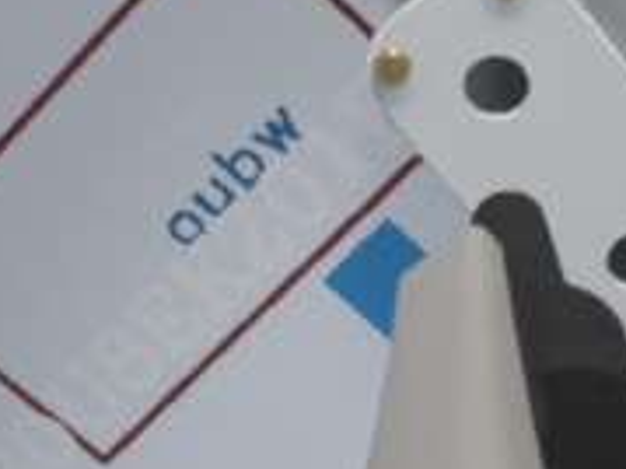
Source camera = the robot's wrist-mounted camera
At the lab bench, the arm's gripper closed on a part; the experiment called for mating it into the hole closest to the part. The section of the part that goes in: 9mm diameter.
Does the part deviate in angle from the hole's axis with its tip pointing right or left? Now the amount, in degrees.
left, 5°

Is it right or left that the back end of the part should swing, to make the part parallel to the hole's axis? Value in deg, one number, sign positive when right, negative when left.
-5

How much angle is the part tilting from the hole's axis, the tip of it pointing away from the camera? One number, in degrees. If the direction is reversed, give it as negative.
0

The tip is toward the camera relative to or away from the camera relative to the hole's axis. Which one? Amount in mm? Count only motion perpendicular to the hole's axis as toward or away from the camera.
away, 3.4 mm

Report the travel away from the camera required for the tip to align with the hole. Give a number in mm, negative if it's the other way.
-3.4

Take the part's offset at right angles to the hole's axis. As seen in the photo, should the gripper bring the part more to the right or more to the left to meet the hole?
It should bring it more to the left.

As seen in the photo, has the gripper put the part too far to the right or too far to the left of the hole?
It has put it too far to the right.

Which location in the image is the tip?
(508, 225)

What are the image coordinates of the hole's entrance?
(496, 88)

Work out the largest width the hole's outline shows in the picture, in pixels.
68 px

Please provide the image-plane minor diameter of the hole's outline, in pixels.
64 px

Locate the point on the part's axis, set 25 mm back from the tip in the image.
(532, 318)

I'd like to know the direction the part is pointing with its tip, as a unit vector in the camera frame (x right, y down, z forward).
[-0.05, -0.35, 0.93]

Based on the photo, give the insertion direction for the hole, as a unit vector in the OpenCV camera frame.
[0.04, -0.35, 0.94]

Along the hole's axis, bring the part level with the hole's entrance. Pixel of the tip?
(504, 110)

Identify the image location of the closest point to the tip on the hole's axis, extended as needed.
(497, 198)
